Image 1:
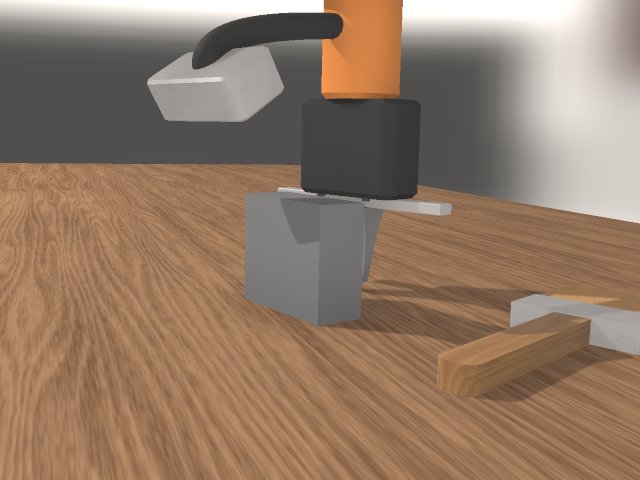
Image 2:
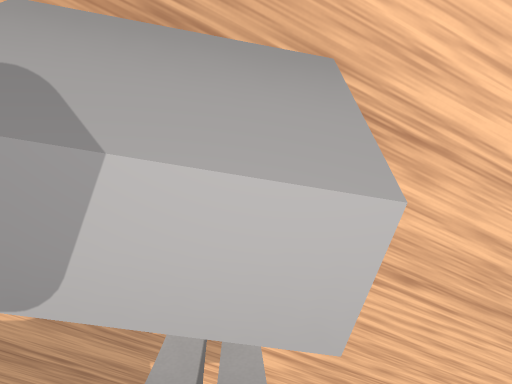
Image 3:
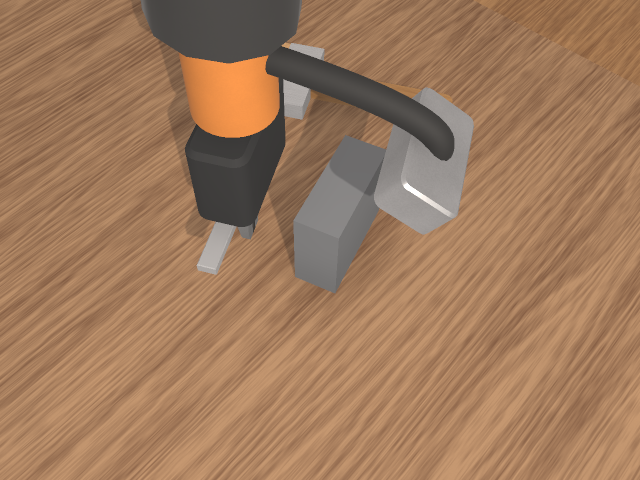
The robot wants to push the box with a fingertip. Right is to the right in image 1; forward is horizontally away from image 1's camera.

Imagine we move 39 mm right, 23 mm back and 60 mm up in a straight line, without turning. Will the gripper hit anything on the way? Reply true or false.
false
